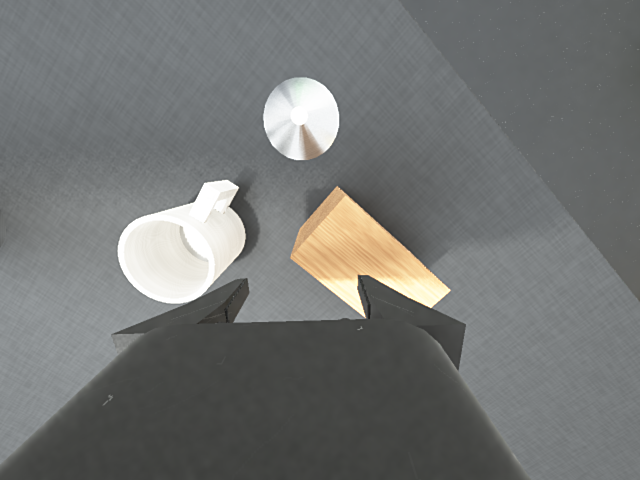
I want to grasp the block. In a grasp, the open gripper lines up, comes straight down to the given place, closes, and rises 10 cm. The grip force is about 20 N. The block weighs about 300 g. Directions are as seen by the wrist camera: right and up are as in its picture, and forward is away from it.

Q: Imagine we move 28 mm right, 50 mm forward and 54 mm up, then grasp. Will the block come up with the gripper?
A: No.

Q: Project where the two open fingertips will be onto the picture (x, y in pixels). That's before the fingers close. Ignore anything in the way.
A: (305, 201) and (384, 198)
